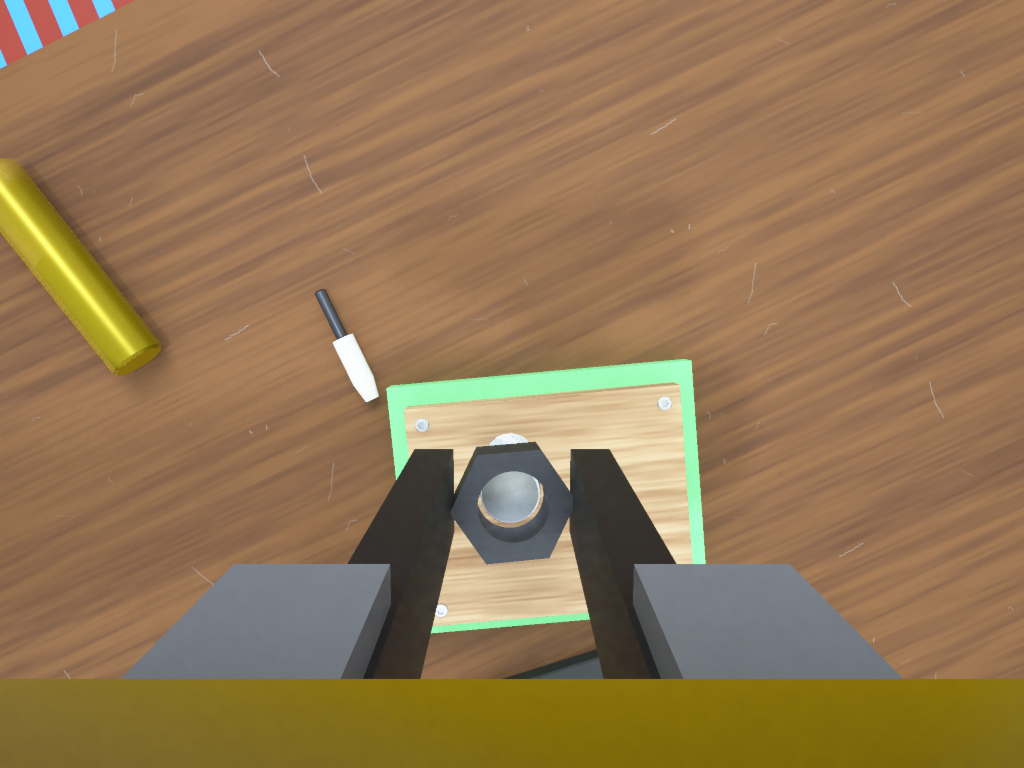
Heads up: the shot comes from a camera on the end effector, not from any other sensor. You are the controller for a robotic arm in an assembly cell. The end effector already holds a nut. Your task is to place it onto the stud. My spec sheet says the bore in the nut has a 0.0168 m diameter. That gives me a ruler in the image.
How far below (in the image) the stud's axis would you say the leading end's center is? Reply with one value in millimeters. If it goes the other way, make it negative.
-0.8

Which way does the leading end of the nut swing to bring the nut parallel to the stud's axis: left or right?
right

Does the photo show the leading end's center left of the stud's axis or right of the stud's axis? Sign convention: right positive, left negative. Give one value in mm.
0.0
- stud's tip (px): (510, 494)
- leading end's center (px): (510, 494)
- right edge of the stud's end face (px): (538, 494)
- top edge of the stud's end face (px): (510, 466)
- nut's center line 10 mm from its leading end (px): (512, 503)
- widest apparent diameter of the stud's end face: 57 px
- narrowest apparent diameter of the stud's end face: 55 px
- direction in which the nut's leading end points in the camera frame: [-0.06, -0.06, 1.00]
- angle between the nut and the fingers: 6 degrees
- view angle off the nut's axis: 13 degrees
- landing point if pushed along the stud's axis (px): (510, 490)
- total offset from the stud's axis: 0.8 mm
